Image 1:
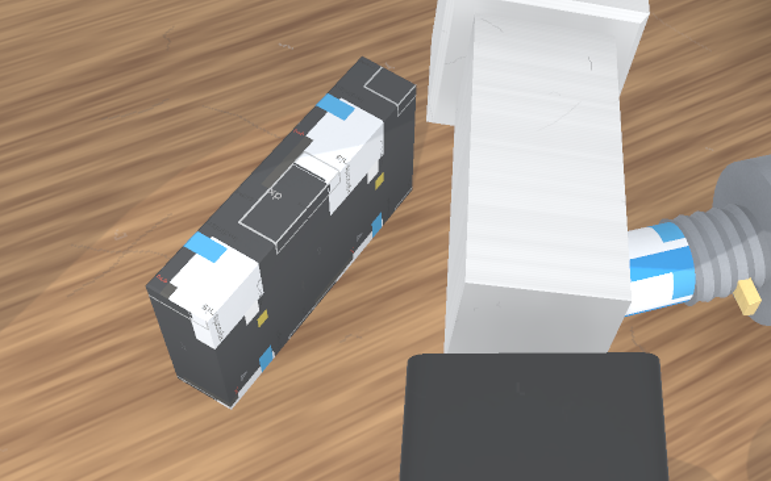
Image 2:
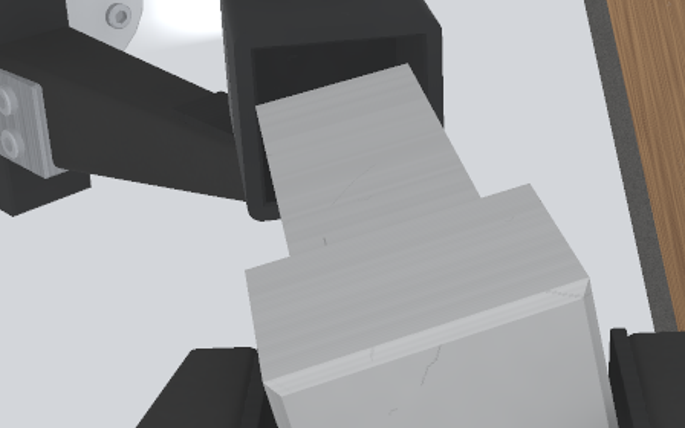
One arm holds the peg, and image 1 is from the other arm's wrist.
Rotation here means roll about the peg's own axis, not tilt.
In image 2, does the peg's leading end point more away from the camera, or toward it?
Away
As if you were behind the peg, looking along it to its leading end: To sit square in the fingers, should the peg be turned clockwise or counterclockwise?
Clockwise
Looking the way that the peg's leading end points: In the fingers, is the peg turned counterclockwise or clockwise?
Counterclockwise
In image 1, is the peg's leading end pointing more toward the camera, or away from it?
Toward
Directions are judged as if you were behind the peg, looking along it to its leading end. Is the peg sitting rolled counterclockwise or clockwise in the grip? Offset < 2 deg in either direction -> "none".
Counterclockwise
